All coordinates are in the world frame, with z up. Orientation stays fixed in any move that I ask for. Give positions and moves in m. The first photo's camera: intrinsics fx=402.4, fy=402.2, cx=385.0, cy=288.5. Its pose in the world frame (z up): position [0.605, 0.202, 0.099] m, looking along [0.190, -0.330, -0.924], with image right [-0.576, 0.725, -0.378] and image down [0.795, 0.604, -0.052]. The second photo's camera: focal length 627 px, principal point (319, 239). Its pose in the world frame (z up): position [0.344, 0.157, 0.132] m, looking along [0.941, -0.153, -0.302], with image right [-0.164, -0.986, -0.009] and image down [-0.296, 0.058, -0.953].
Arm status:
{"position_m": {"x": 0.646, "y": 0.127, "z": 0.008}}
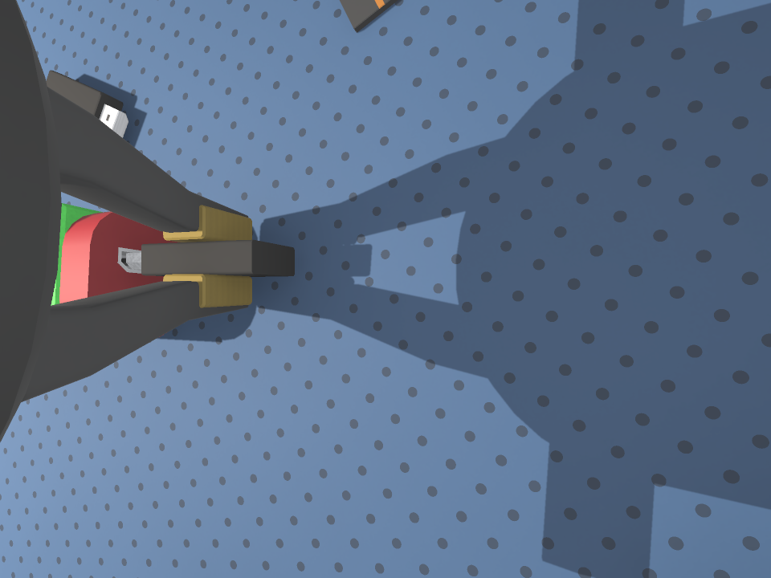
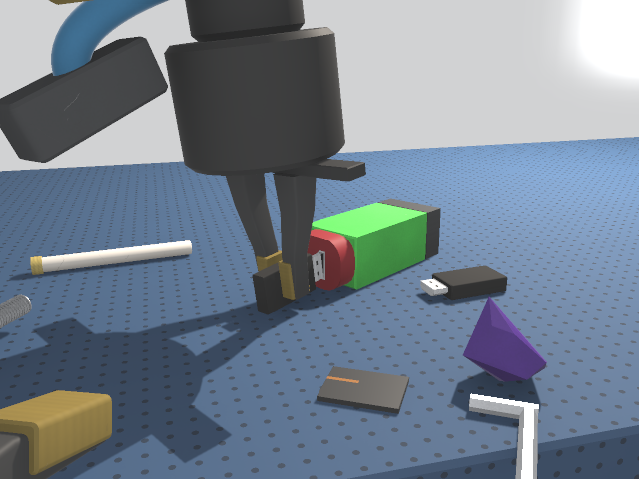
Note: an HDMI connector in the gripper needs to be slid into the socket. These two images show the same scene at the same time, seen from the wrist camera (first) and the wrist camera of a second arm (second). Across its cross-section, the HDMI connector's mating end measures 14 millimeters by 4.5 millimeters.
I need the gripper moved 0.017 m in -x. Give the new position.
{"x": 0.629, "y": 0.127, "z": 0.008}
